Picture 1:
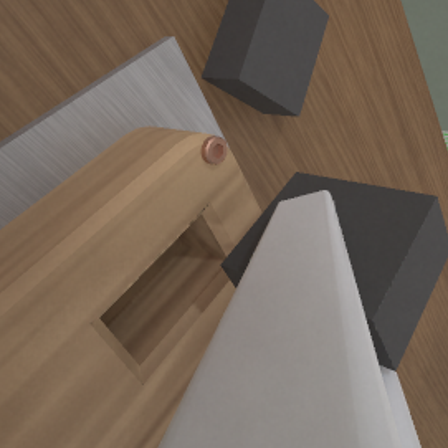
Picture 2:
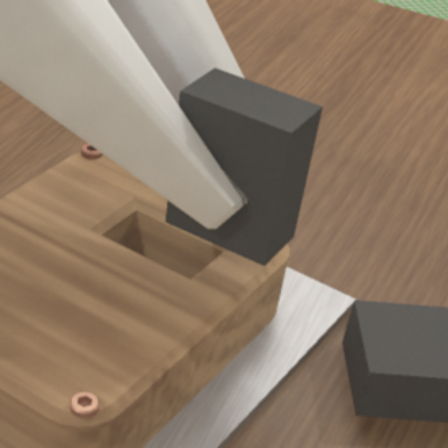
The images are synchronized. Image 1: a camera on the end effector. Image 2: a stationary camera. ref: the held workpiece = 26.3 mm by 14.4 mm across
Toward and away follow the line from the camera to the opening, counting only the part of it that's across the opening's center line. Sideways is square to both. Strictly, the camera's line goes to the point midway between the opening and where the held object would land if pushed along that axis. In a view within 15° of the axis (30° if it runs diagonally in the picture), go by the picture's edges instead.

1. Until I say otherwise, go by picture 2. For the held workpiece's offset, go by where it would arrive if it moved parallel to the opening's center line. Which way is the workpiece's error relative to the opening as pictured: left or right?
Right

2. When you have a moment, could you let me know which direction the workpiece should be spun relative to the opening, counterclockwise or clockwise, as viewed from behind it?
Clockwise

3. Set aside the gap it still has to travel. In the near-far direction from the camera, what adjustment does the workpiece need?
Move it farther from the camera.
